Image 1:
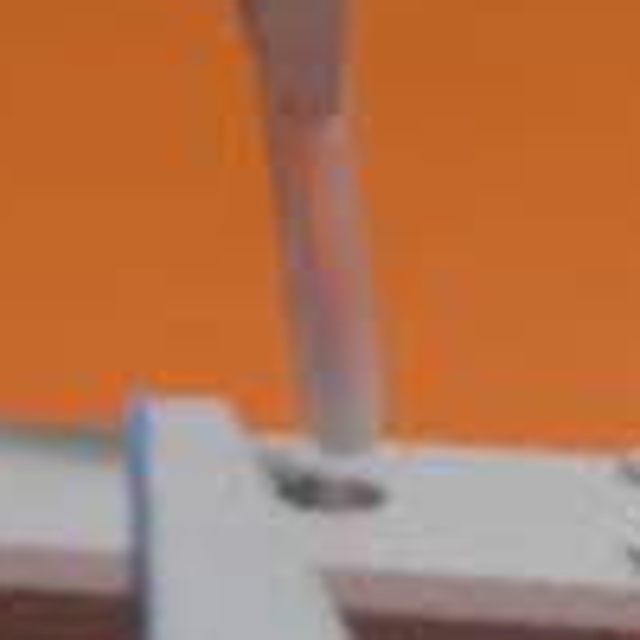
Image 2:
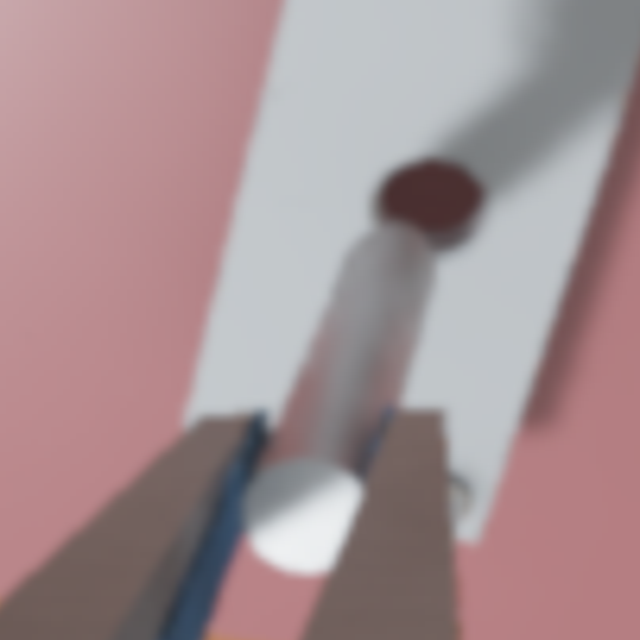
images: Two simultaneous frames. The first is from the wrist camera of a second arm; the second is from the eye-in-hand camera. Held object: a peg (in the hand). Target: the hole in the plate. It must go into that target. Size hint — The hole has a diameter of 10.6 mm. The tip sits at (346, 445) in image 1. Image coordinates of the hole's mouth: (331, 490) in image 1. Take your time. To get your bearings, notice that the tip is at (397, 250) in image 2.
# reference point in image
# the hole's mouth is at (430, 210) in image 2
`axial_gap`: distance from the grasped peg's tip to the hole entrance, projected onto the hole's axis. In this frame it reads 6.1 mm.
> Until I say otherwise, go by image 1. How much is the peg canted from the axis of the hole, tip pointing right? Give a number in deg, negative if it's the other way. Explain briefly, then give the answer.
Tip at (346, 445)
30 mm back along its center line: (313, 172)
If it were straight, that would be at (355, 158)
The difference has a component of 41.7 px left
At about 10.31 px/mm, that's 41.7 / 10.31 = 4.0 mm
Its back end leans asin(4.0 / 30) = 8° that way, so its tip points right
Answer: 8

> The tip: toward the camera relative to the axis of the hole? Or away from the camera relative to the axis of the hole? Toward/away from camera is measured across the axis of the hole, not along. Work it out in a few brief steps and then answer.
Image 1: tip at (346, 445), hole at (331, 490)
Image 2: tip at (397, 250), hole at (430, 210)
Let g be the gap along the axis, d the offset away from image 1's camera, and s the offset to the right in image 1
s ≈ 1.4 mm
In image 1 it looks 4.6 mm out along the axis: 0.92 g + 0.38 d = 4.6
In image 2 it looks -2.9 mm across the axis (right is positive): 0.99 d - 0.16 s = -2.9
Solving: g = 6.1 mm, d = -2.7 mm
Answer: toward

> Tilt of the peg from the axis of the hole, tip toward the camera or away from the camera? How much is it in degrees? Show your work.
If it were straight, the peg would be seen about 68° from end-on
It's seen about 62° from end-on
Its back end leans 68 - 62 = 6° toward the camera, so its tip points away from the camera
Answer: 6 deg away
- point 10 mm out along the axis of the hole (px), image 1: (334, 398)
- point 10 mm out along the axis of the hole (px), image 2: (429, 264)
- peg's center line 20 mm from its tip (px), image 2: (367, 338)
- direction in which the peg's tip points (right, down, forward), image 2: [0.01, -0.33, 0.94]
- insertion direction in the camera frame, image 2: [-0.08, -0.47, 0.88]
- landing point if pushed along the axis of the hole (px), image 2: (399, 218)
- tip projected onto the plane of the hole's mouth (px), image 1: (345, 501)

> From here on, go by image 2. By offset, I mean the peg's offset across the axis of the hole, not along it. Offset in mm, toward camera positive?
-1.0 mm

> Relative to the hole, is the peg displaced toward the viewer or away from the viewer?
Away from the viewer
